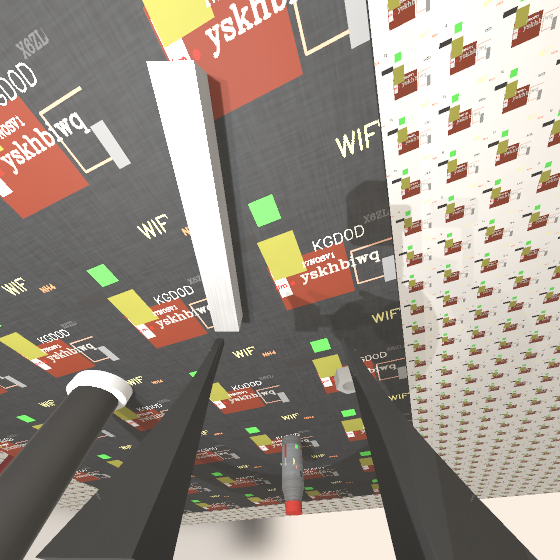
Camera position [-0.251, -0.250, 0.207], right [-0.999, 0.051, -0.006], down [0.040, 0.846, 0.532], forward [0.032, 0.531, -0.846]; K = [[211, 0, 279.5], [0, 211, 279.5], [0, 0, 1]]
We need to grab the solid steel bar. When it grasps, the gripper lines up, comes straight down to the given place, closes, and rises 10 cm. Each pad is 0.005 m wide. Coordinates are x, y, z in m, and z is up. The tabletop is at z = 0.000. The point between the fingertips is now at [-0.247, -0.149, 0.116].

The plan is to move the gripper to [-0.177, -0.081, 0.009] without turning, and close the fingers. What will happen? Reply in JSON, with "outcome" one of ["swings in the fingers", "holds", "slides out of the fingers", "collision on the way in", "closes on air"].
{"outcome": "swings in the fingers"}
